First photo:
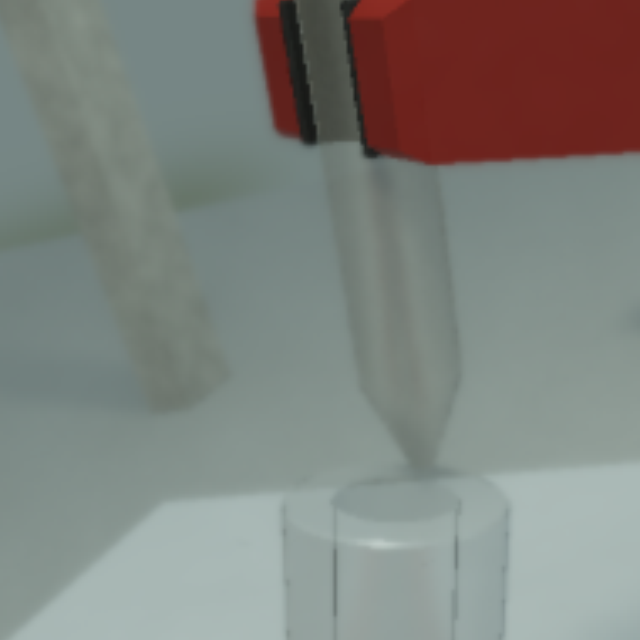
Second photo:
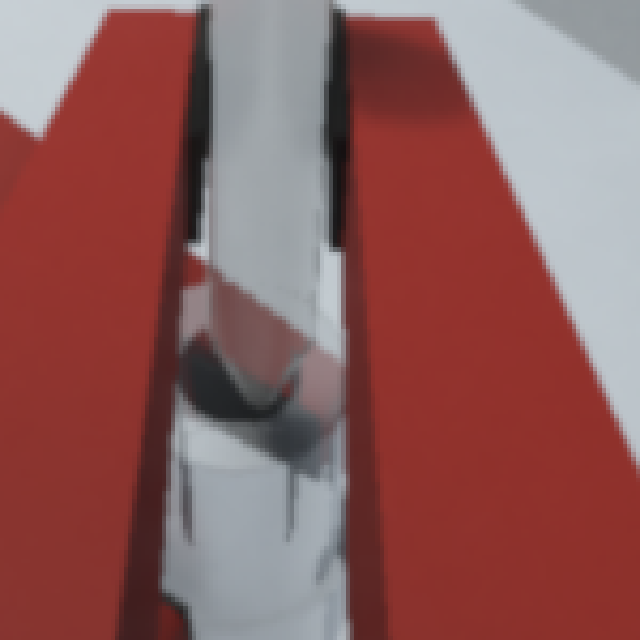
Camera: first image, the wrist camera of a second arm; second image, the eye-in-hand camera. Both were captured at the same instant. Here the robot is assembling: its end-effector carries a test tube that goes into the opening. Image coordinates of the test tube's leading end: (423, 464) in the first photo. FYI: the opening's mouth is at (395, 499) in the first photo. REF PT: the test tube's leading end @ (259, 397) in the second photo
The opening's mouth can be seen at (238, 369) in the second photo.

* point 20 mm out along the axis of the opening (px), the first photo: (397, 292)
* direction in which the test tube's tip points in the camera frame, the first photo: [0.15, 0.84, 0.51]
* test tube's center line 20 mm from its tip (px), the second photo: (264, 241)
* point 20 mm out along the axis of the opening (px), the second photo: (238, 243)
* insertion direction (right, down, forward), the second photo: [0.01, 0.76, 0.65]
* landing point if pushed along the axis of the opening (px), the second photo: (259, 409)
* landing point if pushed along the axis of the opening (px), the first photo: (422, 484)
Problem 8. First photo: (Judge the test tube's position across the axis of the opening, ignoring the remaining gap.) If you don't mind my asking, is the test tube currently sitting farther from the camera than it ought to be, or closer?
farther
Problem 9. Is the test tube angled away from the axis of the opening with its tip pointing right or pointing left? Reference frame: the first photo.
right
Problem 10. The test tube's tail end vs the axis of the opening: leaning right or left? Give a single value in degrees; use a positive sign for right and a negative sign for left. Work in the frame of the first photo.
-9
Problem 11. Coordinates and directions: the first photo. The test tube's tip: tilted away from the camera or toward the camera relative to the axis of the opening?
away
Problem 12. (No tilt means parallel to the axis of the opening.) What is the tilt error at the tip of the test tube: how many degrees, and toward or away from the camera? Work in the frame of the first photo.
5° away from the camera
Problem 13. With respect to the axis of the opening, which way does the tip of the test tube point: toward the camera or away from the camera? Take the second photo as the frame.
toward
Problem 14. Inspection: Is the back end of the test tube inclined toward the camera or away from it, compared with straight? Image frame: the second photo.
The back end is inclined 10° away from the camera.
